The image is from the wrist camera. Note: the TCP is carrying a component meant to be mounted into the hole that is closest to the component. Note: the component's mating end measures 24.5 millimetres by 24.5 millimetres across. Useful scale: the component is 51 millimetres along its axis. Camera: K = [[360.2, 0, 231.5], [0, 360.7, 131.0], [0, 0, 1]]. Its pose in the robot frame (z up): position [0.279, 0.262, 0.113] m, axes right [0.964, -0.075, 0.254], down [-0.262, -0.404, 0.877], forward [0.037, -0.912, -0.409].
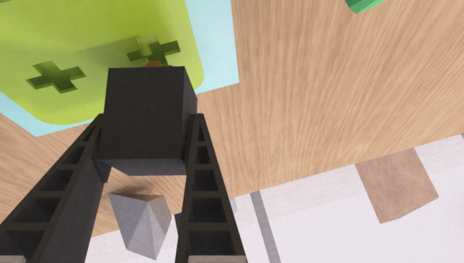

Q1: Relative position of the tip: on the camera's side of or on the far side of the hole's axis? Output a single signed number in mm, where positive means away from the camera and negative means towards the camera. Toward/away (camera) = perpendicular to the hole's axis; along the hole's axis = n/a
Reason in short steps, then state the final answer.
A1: Tip at (158, 67), hole at (153, 52)
Gap along the axis ≈ 5.9 mm
Pushed straight in, it lands at (156, 58)
Its miss has a component of 6.0 px away from the camera
Scale that way ≈ 1.27 px/mm
Offset = 6.0 / 1.27 = 4.7 mm
Answer: 4.7

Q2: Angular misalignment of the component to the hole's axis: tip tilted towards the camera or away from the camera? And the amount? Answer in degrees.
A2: Towards, 9°

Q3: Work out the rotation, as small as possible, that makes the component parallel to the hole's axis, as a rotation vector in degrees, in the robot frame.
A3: [-7, 15, 0]

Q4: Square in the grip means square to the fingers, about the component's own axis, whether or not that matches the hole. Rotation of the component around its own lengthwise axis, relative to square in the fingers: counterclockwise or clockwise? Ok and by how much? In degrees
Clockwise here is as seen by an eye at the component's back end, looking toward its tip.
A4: Counterclockwise, 3°

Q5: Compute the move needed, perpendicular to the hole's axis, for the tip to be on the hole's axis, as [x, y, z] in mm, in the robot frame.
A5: [-0.2, 4.8, 0.0]

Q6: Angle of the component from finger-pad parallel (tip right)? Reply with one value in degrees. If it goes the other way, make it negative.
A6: 0

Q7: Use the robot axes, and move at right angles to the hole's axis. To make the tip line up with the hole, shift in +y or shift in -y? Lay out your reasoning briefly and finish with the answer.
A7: Move right ≈ -0.9 mm, along [0.99, -0.14, 0.00]
Move away from the camera ≈ -4.7 mm, along [-0.14, -0.99, 0.00]
y: -0.9 × -0.14 + -4.7 × -0.99 = 4.8 mm
Answer: +y
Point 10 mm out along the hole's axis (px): (156, 69)
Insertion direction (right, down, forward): [-0.25, -0.88, 0.41]
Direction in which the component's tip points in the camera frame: [0.00, -0.96, 0.29]
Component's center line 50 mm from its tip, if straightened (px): (177, 157)
